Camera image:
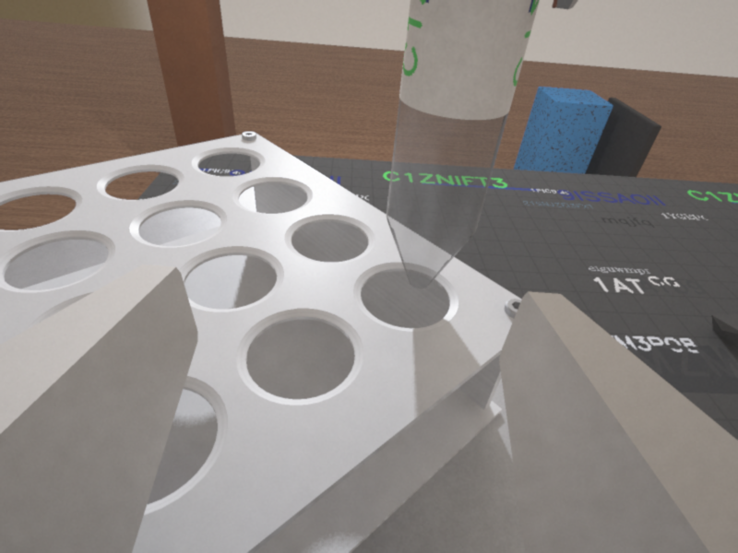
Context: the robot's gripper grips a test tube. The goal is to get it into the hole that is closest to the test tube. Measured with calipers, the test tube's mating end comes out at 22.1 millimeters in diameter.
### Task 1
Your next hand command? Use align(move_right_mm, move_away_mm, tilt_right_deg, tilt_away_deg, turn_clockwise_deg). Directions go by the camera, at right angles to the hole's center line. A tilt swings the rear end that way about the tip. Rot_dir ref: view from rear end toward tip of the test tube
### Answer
align(-3.0, -3.4, 0, 0, 0)
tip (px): (419, 282)
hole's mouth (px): (405, 293)
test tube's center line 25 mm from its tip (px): (434, 200)
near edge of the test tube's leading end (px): (418, 288)
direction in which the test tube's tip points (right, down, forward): [-0.07, 0.78, 0.62]
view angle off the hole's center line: 50°
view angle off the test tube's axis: 52°
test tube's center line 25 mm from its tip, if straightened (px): (434, 200)
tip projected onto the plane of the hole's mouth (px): (418, 287)
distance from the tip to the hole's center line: 0.0045 m
